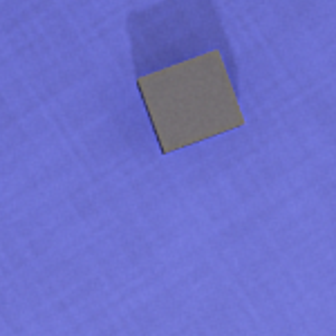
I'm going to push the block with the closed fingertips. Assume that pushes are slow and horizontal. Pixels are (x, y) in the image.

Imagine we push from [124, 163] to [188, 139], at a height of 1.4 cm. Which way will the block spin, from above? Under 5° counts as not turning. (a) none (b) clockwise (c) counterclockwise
c
